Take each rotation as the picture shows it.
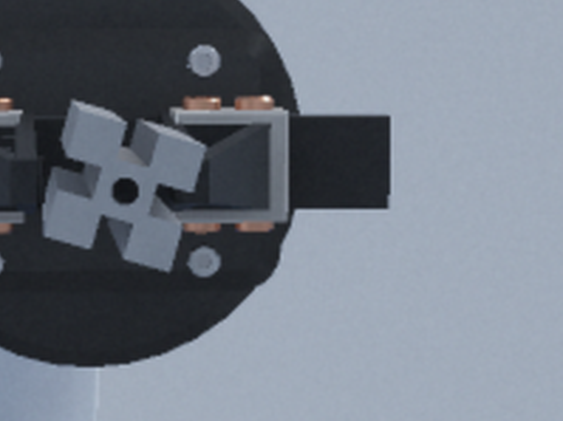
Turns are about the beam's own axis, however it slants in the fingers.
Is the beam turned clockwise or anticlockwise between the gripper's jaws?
clockwise
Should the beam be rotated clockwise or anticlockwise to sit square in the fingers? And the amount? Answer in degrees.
anticlockwise, 16 degrees
